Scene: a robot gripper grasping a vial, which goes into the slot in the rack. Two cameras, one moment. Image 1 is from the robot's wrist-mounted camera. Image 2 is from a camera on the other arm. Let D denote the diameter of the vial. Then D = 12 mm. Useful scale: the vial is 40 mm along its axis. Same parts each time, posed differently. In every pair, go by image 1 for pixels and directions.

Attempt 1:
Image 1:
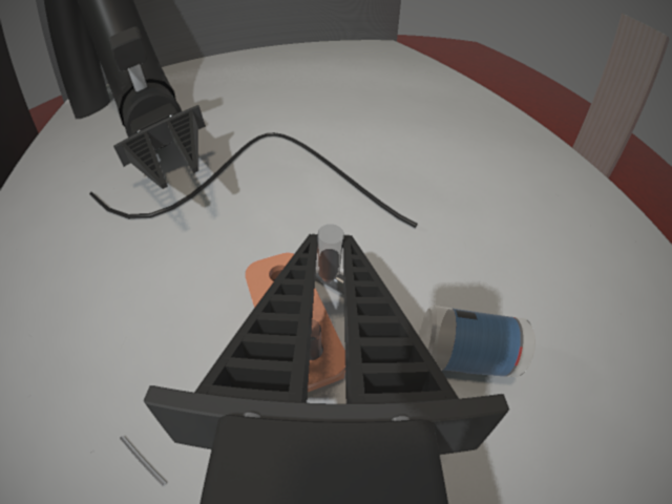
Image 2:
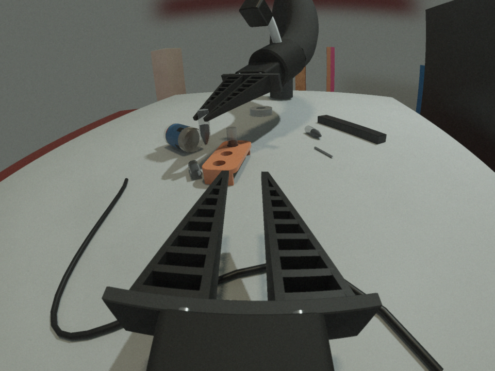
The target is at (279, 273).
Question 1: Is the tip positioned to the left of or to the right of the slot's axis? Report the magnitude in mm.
right, 27.7 mm

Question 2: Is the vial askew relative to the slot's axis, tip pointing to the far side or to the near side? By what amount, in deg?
far side, 3 degrees

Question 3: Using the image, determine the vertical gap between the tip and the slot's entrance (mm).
11.3 mm

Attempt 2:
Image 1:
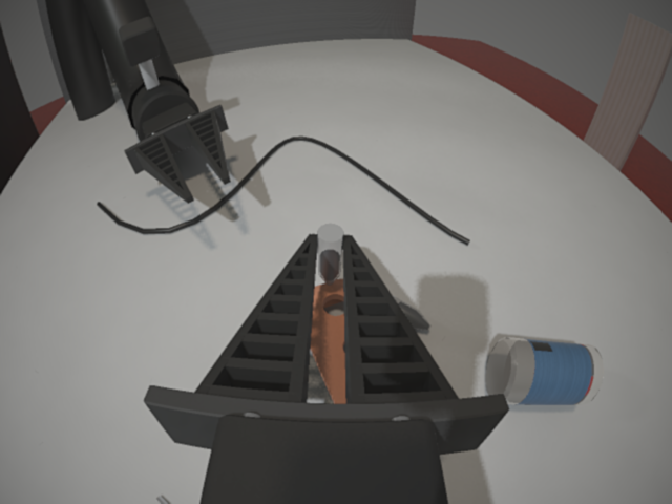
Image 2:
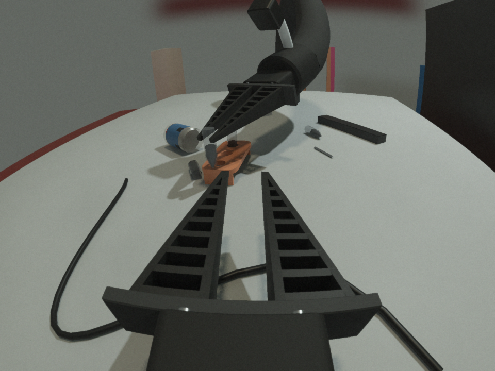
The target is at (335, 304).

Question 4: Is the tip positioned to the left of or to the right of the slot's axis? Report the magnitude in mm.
left, 3.7 mm

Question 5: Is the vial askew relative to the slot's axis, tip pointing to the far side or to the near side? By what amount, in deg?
0 degrees

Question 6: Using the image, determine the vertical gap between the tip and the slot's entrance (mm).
1.3 mm

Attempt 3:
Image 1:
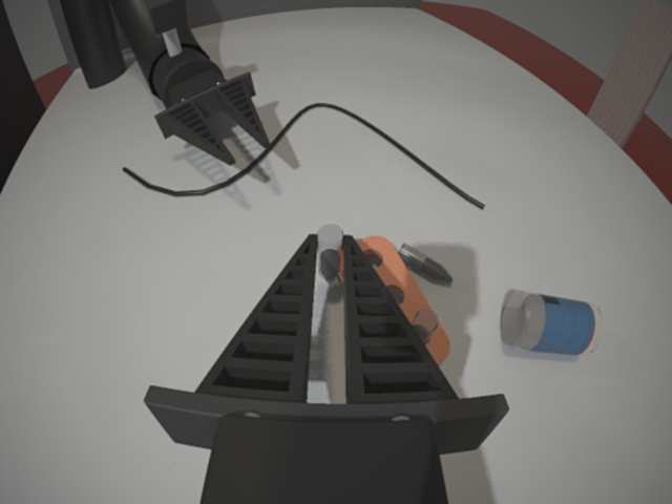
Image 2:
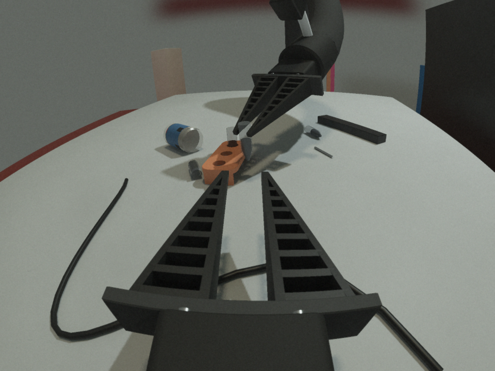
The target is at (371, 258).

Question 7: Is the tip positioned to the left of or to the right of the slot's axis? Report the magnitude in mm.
left, 21.9 mm

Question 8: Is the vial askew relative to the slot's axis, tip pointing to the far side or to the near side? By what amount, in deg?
near side, 4 degrees

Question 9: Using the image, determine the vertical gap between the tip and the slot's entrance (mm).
1.5 mm

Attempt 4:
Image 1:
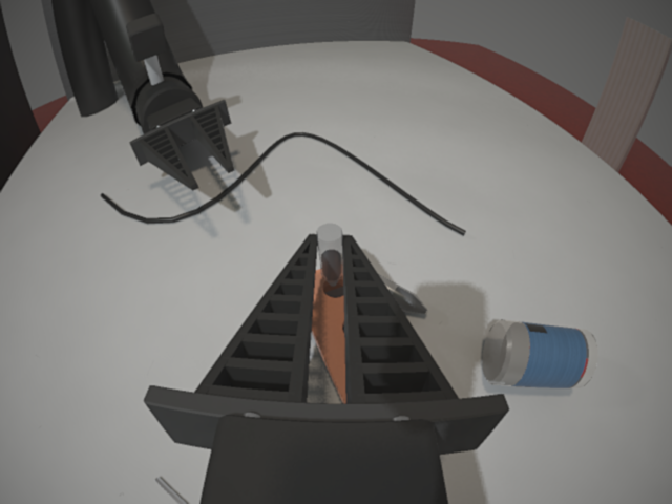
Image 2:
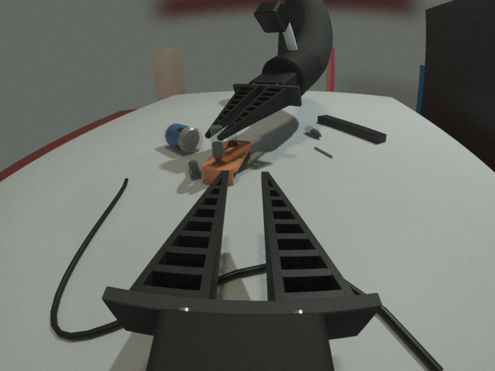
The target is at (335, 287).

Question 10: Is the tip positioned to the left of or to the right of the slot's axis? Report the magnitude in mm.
left, 1.2 mm

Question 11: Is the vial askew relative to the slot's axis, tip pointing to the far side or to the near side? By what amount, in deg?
0 degrees

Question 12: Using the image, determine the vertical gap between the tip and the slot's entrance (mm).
0.2 mm

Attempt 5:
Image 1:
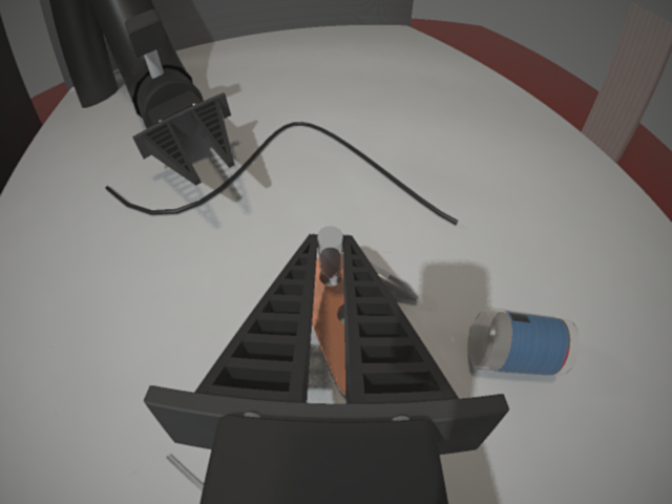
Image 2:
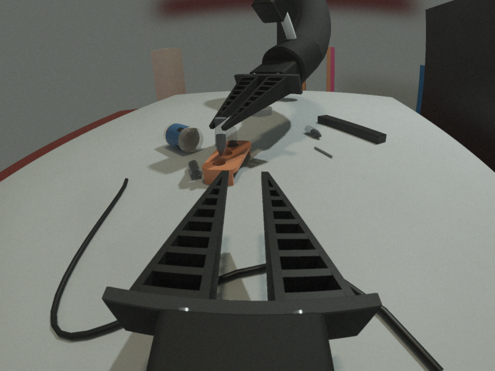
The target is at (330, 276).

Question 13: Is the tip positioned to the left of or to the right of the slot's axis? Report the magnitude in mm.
0.0 mm

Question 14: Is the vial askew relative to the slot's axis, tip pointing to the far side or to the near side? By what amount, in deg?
far side, 7 degrees

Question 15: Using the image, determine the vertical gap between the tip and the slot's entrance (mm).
6.2 mm

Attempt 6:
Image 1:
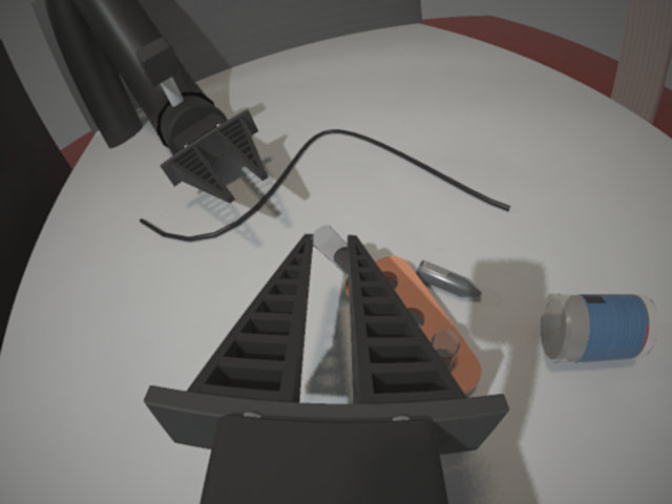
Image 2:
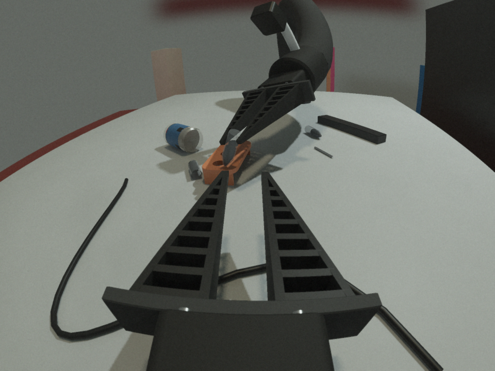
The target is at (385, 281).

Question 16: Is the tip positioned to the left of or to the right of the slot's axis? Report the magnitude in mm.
left, 11.0 mm

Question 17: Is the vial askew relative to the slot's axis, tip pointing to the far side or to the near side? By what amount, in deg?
0 degrees

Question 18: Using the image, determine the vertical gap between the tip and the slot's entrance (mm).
0.8 mm
